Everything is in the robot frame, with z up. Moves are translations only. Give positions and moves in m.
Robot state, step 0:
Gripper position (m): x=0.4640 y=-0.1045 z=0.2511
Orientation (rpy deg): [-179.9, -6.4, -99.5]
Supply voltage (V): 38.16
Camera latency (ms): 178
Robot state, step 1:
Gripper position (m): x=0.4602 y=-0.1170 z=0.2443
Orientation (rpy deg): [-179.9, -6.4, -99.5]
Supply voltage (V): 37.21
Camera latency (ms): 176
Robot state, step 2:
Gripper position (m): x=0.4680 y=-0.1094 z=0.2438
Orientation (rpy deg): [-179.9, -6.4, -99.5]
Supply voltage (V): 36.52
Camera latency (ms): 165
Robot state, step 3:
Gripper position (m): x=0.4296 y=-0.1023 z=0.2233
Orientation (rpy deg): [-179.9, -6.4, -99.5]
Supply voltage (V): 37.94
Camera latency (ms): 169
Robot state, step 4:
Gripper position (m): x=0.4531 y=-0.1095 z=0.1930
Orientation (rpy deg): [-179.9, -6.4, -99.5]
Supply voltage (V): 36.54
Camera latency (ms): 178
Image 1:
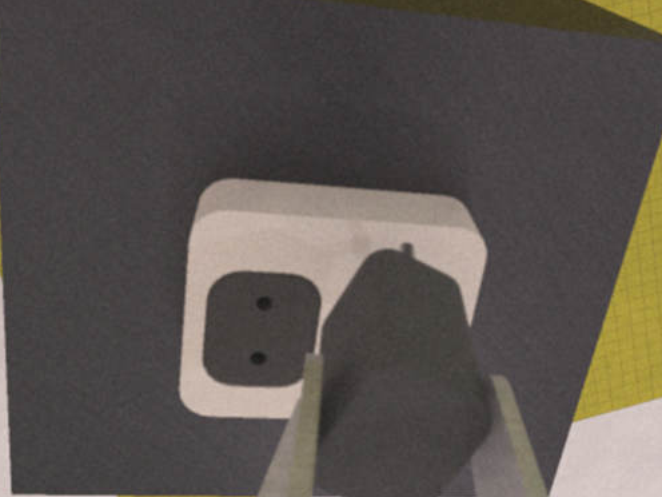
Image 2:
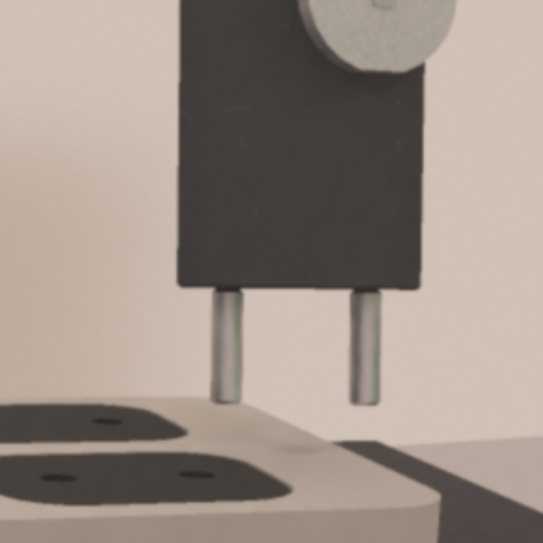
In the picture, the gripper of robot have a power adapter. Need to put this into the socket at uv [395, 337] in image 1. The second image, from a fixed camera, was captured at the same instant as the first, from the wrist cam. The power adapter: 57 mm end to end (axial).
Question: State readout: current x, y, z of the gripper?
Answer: x=0.4531 y=-0.1095 z=0.1930
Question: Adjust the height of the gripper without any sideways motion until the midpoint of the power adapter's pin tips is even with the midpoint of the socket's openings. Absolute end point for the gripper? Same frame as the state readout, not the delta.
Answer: x=0.4531 y=-0.1095 z=0.1851
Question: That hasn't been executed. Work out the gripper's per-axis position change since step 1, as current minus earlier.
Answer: x=-0.0071 y=0.0075 z=-0.0513
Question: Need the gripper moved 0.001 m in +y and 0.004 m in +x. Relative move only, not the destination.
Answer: x=0.0040 y=0.0010 z=0.0000
